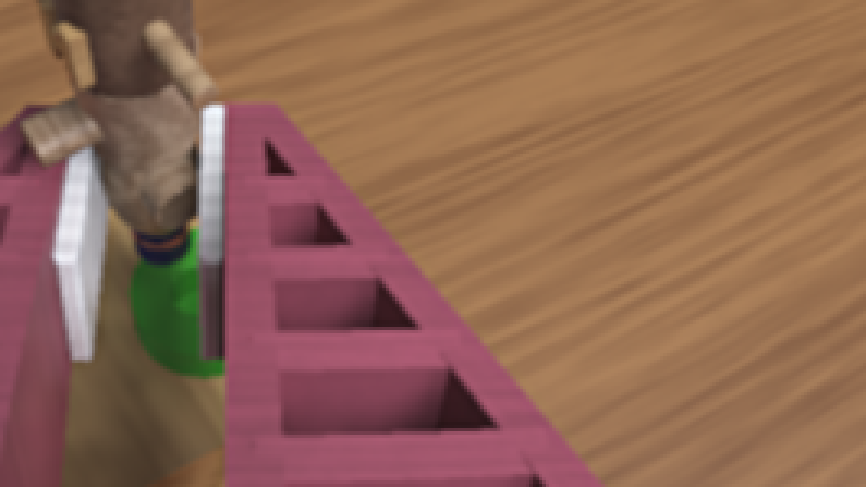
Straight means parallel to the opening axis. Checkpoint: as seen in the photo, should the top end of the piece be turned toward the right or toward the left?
right
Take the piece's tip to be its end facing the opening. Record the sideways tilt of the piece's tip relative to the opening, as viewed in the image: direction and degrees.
Right, 2°
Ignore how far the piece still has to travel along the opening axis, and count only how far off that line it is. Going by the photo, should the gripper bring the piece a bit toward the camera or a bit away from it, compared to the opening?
A bit toward the camera, 1.0 mm.
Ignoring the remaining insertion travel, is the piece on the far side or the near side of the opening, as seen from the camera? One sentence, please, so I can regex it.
It is on the far side.
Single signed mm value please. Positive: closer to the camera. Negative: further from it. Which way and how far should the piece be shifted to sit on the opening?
1.0
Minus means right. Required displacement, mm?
-3.7 mm
